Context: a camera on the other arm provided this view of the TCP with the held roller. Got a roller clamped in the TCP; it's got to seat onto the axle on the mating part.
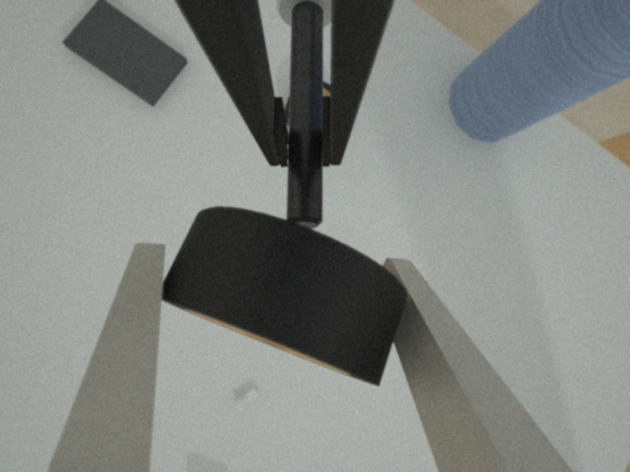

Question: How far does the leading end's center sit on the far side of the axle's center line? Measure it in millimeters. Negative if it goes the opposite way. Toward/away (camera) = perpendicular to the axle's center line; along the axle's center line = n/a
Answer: -3
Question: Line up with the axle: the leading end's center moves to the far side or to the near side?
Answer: Far side
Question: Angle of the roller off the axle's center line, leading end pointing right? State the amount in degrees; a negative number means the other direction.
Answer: 20.5
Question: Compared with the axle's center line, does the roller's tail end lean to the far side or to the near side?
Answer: Near side
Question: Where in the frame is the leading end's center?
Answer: (301, 258)
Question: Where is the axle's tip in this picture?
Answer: (304, 225)
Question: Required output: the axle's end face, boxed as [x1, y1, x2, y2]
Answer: [290, 221, 318, 229]
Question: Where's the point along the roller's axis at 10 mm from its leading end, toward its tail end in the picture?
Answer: (283, 303)
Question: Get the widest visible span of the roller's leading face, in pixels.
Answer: 224
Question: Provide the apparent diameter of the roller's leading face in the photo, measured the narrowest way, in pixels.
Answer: 53
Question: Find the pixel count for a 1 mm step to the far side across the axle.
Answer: 1.2
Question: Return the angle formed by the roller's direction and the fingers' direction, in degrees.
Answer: 43.1
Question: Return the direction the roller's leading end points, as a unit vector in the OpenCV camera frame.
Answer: [0.36, -0.89, 0.29]
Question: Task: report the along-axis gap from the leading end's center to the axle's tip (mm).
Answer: 8
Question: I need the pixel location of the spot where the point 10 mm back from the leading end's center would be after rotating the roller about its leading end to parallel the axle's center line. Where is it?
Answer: (300, 307)
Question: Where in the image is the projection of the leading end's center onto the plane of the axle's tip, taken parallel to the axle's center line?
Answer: (301, 222)
